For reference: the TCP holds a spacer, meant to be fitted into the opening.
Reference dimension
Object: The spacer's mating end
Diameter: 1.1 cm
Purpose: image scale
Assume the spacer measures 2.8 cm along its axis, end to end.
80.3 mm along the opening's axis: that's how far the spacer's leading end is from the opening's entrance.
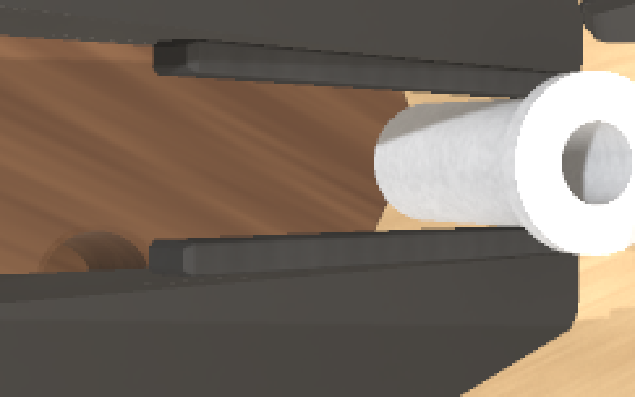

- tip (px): x=430, y=162
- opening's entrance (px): x=99, y=279
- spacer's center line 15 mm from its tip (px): x=514, y=162
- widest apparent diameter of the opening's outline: 108 px
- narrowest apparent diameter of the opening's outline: 98 px
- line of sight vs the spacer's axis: 27 degrees
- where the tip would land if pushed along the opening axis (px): x=126, y=219

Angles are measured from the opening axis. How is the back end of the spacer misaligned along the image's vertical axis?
Tilted down

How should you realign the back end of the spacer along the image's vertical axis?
Tilt it up

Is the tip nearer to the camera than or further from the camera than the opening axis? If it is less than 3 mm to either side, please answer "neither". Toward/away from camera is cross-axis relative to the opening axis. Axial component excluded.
further

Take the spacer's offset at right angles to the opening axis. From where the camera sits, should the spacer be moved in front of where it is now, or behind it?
in front

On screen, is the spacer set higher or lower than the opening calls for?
higher

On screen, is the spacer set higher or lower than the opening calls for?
higher
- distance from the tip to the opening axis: 8.5 mm
